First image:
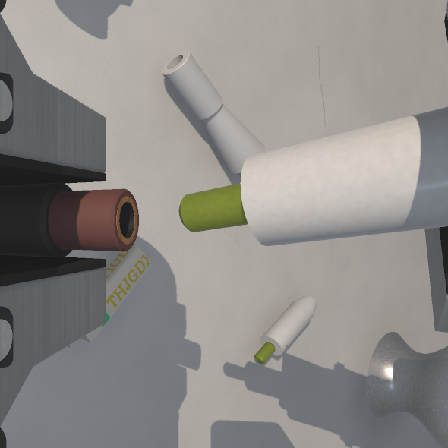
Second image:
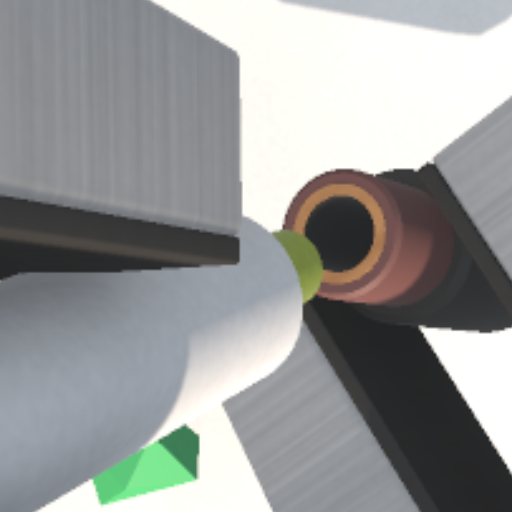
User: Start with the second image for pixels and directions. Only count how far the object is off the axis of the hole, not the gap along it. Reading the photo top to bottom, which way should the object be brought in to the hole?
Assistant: Toward the top
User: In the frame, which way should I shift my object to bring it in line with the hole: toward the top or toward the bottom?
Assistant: top
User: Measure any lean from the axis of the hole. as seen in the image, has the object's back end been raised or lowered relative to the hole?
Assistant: it's been lowered.
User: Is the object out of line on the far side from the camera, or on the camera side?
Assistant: On the camera side, 1.8 mm.
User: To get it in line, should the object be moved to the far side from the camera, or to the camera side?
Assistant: To the far side from the camera, 1.8 mm.
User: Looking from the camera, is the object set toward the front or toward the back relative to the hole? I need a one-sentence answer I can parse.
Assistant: It is set toward the front.
